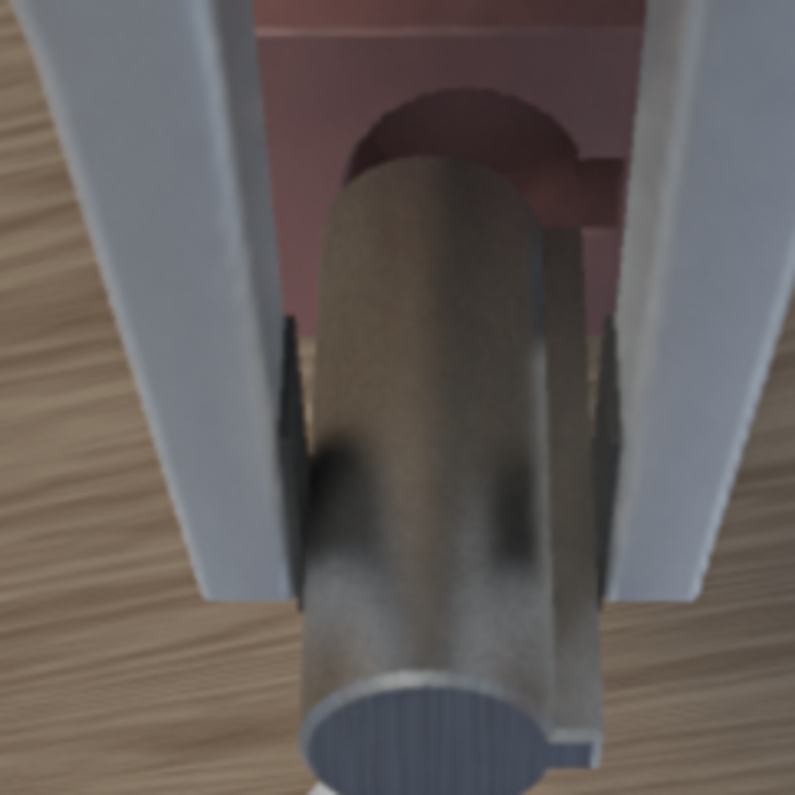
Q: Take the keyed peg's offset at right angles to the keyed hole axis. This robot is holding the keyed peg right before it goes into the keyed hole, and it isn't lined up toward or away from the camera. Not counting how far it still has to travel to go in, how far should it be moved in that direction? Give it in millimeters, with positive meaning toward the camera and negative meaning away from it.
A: -4.2 mm
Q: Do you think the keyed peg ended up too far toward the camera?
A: Yes
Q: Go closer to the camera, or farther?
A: Farther.
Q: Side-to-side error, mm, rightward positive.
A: -2.7 mm
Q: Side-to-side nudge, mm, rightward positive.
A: 2.7 mm
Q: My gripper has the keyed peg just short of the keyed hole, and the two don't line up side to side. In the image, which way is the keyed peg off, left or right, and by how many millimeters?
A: Left, 2.7 mm
